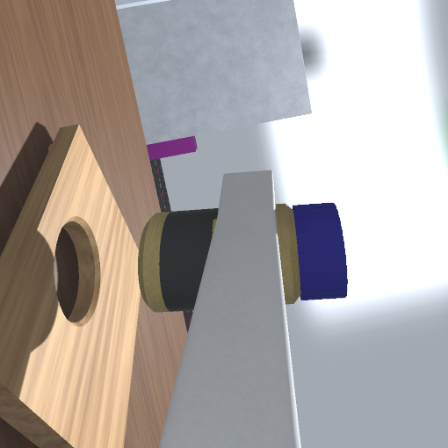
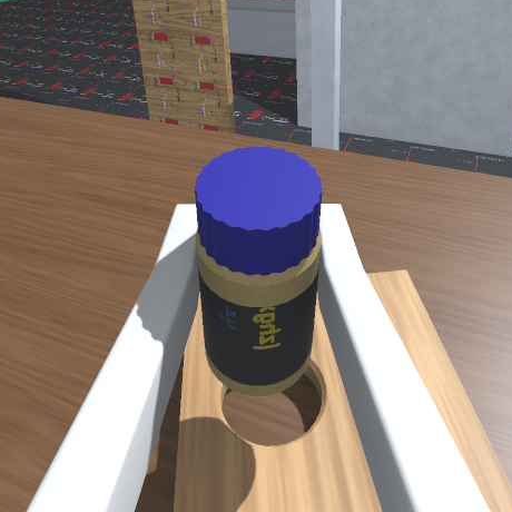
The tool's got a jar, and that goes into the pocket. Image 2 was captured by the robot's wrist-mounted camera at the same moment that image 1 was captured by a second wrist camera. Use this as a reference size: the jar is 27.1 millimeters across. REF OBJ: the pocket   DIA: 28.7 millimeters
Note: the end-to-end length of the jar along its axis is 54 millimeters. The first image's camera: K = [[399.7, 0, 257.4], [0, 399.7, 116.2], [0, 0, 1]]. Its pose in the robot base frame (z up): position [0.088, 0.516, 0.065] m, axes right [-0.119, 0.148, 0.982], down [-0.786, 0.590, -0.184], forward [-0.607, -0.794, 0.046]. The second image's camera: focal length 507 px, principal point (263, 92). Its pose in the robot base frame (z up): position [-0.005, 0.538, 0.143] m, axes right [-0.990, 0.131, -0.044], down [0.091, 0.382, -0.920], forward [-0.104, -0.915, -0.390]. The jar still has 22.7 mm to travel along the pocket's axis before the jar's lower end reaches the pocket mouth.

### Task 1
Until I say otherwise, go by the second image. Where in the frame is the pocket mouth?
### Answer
(270, 390)
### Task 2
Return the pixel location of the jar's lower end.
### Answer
(258, 346)
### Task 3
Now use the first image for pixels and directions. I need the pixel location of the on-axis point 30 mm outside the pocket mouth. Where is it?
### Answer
(179, 249)
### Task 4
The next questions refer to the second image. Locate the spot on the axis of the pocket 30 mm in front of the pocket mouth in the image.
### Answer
(266, 310)
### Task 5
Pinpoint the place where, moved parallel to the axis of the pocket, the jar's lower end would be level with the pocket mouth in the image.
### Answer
(262, 407)
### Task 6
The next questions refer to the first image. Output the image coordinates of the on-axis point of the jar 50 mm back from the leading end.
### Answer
(324, 249)
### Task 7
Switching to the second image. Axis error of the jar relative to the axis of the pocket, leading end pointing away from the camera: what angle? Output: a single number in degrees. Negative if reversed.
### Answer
7.3
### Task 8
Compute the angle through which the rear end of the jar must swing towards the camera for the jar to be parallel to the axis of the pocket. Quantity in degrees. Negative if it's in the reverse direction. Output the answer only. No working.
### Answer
-7.3
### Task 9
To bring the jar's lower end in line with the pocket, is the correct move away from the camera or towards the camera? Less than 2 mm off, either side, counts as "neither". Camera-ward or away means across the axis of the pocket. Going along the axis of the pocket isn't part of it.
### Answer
away
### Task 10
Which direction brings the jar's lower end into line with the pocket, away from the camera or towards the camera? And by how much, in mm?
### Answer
away, 4.6 mm
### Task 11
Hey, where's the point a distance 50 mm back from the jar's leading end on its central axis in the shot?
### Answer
(258, 198)
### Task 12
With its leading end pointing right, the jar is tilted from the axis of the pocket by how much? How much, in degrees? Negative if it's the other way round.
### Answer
-2.4
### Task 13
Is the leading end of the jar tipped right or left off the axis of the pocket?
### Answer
left
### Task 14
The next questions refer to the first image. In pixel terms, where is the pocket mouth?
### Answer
(80, 268)
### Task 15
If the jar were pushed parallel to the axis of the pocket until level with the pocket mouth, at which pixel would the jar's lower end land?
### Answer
(72, 276)
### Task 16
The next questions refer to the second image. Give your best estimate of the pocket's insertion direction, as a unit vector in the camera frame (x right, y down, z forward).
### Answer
[0.04, 0.92, 0.39]
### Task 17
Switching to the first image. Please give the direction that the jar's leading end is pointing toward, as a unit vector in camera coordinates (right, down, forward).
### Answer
[-1.00, 0.08, 0.04]
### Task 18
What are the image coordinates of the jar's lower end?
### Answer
(151, 260)
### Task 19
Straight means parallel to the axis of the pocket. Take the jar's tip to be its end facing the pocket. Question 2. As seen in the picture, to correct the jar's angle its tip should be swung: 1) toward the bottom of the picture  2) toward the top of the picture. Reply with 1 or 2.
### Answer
1
